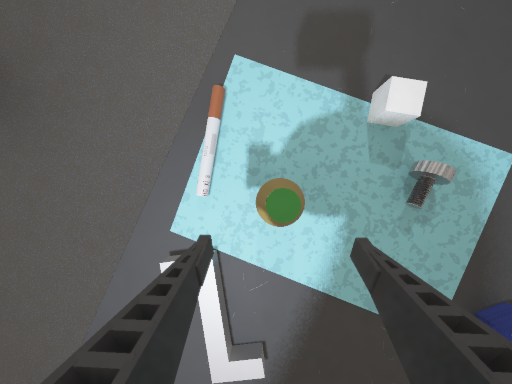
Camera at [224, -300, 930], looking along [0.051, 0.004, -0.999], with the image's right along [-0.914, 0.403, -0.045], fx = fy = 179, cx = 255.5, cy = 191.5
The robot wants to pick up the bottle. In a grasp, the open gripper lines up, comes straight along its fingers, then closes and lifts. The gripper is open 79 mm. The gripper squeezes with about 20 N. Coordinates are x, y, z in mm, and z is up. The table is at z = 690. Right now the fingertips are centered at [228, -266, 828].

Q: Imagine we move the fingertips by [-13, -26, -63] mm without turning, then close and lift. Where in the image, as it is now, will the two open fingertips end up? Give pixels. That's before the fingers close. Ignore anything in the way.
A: [234, 191] and [320, 192]

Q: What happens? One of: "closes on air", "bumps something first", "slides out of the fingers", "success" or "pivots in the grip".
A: success
